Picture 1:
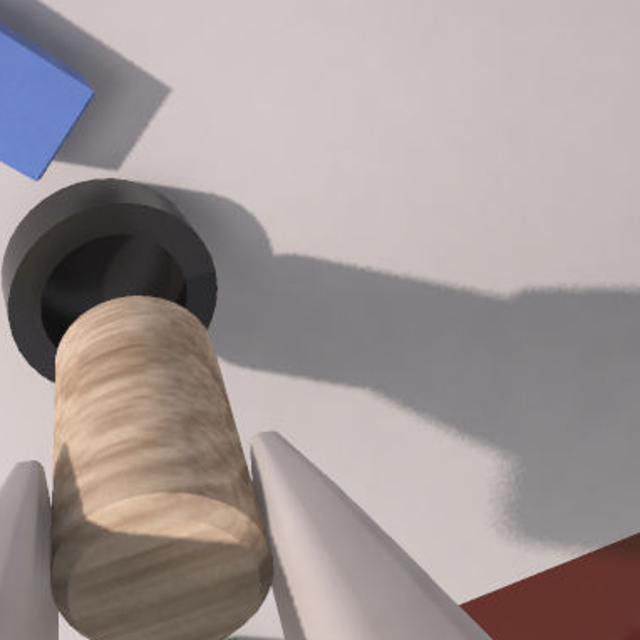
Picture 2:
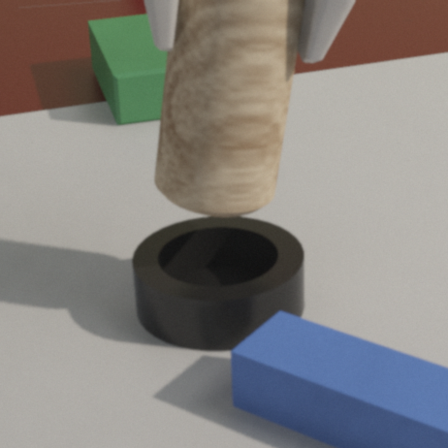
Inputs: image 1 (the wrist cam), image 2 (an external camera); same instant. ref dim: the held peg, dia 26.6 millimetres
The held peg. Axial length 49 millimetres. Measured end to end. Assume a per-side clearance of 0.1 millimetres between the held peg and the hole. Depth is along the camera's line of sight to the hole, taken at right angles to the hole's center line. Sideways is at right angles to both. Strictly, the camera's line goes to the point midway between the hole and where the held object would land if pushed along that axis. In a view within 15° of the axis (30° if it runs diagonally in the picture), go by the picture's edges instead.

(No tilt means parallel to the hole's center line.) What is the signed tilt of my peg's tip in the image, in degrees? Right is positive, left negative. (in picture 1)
9°
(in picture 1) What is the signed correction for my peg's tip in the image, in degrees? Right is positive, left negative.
-9°
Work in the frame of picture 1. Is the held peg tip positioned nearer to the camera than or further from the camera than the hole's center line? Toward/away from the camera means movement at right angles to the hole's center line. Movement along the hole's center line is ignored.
Further
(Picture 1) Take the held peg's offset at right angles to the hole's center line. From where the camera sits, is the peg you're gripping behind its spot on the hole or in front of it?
Behind
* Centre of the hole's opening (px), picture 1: (115, 303)
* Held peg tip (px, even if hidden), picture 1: (134, 359)
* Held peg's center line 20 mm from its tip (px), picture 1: (144, 434)
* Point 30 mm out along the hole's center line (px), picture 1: (156, 396)
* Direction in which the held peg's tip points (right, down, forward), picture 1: [-0.04, -0.47, 0.88]
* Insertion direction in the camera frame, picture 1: [-0.20, -0.44, 0.88]
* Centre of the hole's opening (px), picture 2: (217, 255)
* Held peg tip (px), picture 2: (213, 193)
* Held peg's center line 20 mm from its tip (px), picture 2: (224, 108)
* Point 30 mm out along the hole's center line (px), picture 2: (212, 130)
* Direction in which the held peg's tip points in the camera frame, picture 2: [-0.11, 0.88, 0.45]
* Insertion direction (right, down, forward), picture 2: [0.05, 0.88, 0.47]
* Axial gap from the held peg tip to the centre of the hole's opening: 13.5 mm
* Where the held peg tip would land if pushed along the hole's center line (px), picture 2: (216, 247)
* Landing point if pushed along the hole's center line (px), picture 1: (117, 321)
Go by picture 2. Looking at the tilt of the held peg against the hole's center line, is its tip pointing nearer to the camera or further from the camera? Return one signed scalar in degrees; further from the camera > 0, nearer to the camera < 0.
-1
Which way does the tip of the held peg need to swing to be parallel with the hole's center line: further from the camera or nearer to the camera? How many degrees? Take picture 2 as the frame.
1° further
